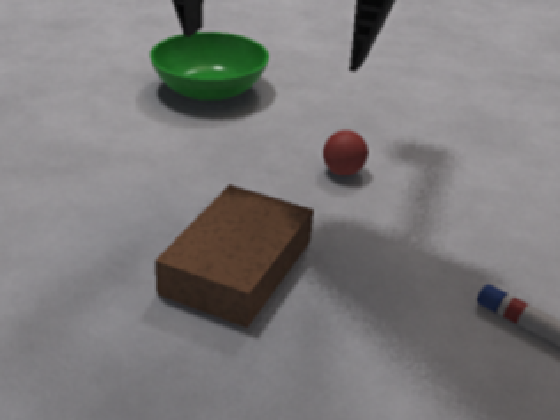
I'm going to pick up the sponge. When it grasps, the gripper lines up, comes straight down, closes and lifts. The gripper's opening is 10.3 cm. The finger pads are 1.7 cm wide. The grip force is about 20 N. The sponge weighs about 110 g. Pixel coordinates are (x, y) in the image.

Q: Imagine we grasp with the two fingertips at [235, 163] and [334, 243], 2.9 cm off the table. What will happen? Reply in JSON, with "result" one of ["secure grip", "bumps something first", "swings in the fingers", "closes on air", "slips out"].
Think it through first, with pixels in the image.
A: Way in: clear.
Between the pads: nothing. They close 0.4 cm short of it.
Answer: {"result": "closes on air"}
